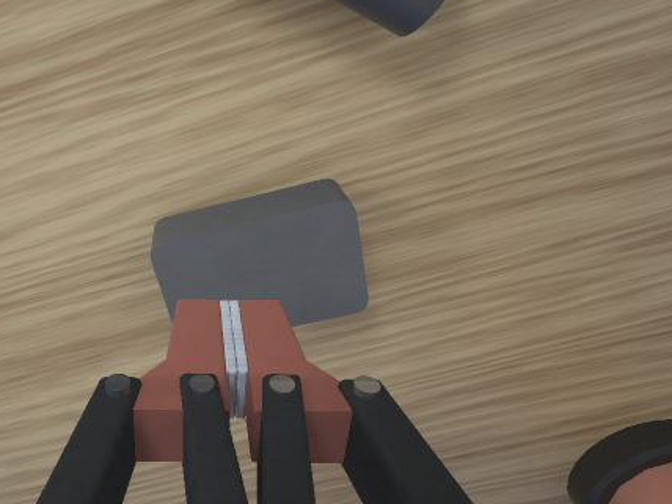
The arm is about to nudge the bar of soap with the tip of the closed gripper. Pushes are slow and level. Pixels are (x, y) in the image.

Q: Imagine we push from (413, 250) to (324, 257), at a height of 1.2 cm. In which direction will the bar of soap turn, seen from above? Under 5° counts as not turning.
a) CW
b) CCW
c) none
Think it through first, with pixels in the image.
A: In the image, it goes mostly left.
The center of mass is at (257, 264).
The push's line passes through the center of mass.
Pushing left, through the center of mass, slides it with almost no turn.
Answer: c
